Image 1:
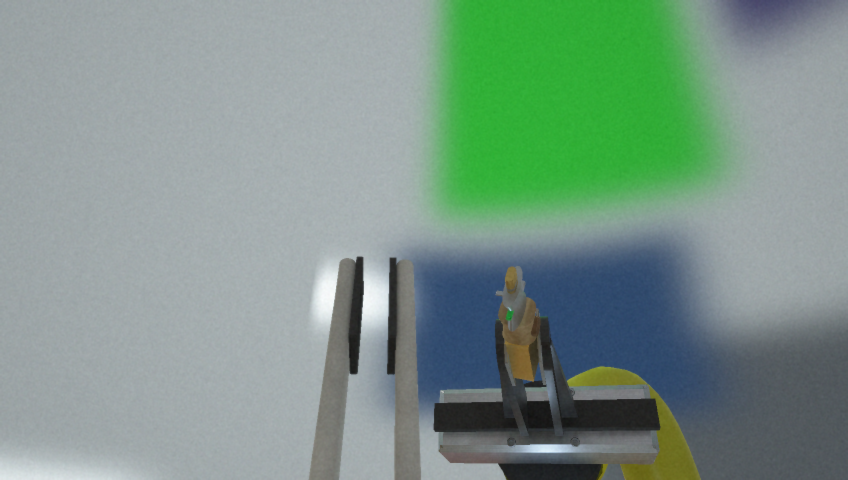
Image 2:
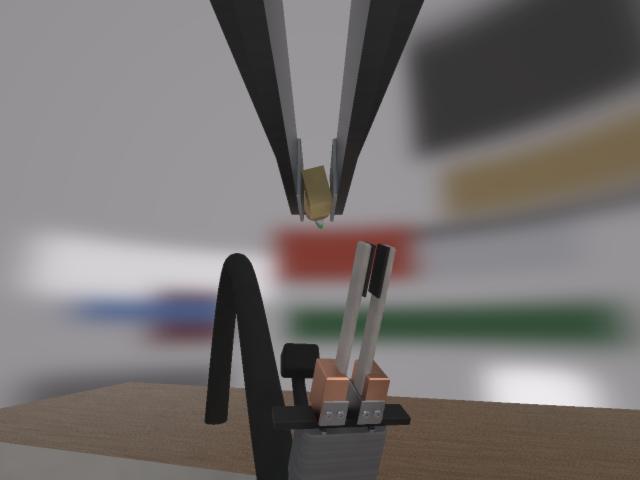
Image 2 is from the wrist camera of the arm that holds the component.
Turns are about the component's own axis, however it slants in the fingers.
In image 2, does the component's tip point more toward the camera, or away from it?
away
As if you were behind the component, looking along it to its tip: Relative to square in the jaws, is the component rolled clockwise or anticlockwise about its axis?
anticlockwise
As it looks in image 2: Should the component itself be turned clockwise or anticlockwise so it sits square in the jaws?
clockwise
